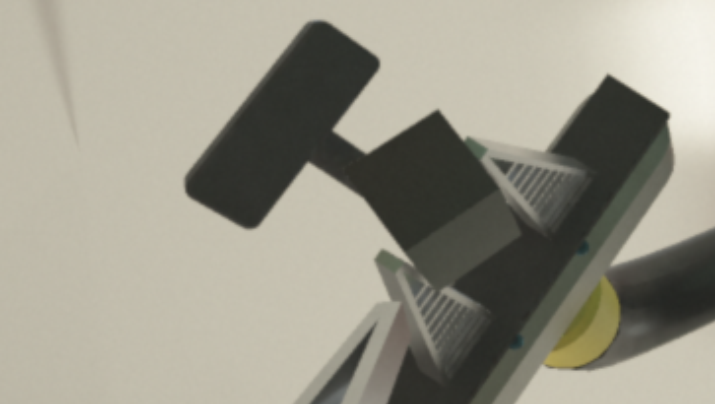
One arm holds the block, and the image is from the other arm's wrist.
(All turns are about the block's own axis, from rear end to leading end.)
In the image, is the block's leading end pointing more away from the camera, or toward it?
Toward
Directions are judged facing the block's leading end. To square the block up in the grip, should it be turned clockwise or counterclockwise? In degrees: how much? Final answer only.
18.4 degrees counterclockwise
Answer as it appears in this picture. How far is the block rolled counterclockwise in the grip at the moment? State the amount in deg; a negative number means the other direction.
-18.4
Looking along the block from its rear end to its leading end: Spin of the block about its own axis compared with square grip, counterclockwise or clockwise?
Counterclockwise
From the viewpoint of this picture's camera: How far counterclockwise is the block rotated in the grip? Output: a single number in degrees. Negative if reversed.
-18.4
